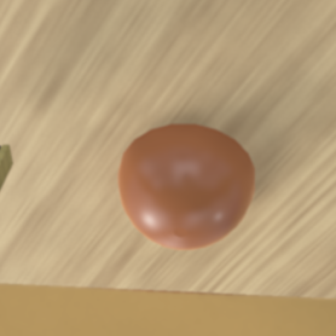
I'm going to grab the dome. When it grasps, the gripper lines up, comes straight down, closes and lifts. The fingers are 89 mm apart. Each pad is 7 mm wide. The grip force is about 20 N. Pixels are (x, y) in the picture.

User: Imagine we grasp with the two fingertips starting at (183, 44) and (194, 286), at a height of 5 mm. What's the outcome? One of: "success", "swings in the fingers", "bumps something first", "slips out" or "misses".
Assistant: success
